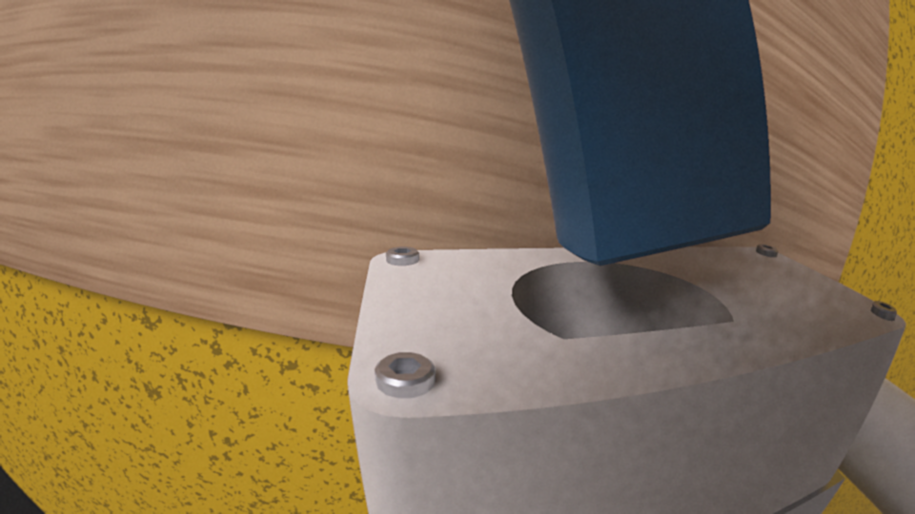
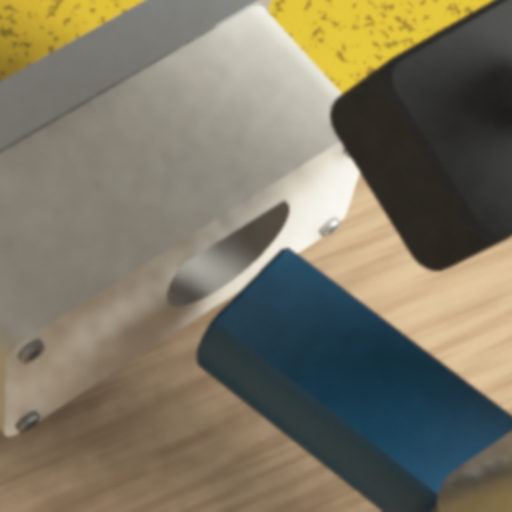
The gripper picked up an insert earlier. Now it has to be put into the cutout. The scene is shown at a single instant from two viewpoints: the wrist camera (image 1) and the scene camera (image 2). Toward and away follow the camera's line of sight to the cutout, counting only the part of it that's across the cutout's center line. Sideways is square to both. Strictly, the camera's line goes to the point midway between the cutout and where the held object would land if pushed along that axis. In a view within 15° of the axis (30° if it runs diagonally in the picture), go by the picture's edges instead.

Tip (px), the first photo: (663, 229)
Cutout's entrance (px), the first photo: (624, 299)
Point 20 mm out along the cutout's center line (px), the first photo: (643, 158)
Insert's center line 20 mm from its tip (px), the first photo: (647, 86)
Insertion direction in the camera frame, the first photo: [-0.02, 0.94, 0.33]
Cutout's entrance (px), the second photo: (228, 253)
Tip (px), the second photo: (239, 302)
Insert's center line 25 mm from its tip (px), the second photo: (335, 376)
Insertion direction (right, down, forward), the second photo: [-0.59, -0.69, 0.42]
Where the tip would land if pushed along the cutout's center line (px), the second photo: (209, 266)
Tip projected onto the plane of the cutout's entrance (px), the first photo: (652, 296)
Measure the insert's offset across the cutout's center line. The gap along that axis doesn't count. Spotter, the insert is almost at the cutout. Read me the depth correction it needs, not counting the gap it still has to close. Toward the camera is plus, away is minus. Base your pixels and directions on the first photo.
+3 mm
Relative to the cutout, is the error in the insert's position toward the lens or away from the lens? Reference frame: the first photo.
Away from the lens
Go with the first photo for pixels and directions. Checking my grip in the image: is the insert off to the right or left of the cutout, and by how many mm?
Right, 4 mm
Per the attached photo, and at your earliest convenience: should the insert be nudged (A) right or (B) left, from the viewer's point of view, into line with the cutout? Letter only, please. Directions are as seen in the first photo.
B
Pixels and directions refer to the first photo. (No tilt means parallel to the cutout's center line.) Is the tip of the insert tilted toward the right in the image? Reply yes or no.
yes
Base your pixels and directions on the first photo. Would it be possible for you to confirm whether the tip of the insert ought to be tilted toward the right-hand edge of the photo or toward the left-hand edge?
It ought to be tilted toward the left-hand edge.
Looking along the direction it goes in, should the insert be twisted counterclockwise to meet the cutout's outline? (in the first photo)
Yes.
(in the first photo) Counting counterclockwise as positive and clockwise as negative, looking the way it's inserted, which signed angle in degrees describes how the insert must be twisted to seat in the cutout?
9°
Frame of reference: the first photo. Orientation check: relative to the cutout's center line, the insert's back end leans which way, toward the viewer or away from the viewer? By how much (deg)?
7 degrees toward
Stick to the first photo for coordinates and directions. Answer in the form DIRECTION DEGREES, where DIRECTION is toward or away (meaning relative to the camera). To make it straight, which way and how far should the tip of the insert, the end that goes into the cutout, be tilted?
toward 7
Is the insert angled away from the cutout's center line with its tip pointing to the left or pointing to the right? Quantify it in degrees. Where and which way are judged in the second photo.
13 degrees left
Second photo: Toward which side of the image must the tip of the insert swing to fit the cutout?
Right
